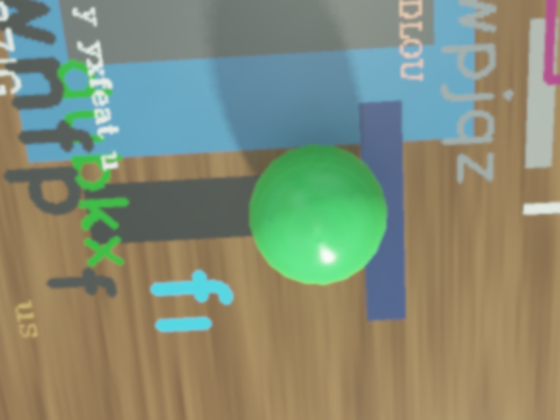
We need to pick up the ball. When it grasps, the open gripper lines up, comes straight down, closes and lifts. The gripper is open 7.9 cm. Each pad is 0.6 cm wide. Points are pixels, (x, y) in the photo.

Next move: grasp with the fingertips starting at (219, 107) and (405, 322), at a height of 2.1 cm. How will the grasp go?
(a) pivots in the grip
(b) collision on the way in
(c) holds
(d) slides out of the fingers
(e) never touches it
c
